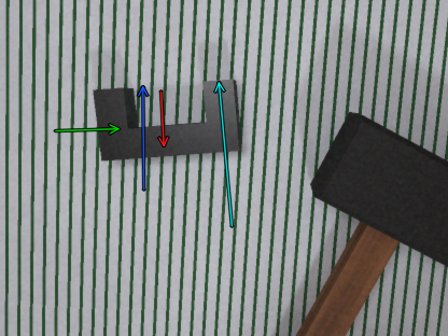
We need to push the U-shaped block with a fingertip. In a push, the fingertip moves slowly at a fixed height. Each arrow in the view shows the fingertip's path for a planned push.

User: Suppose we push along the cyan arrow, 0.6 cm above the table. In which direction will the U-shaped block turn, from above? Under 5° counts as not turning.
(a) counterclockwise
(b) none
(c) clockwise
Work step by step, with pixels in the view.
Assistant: The push goes from (231, 226) to (218, 82).
In the view, it goes mostly up.
The center of mass is at (171, 127).
The push's line passes right of the center of mass.
Pushing up, right of the center of mass, turns it counterclockwise.
Answer: a
